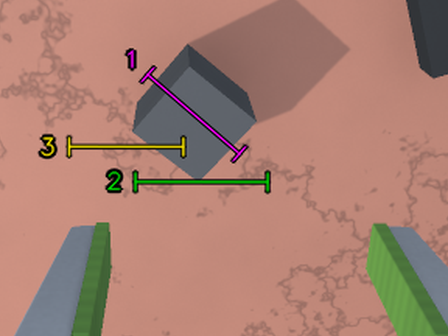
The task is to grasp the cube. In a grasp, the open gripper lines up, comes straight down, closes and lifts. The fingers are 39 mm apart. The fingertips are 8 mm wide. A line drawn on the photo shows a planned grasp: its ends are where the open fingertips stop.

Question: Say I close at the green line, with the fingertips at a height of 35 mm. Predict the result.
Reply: The fingers miss it, and close on air.
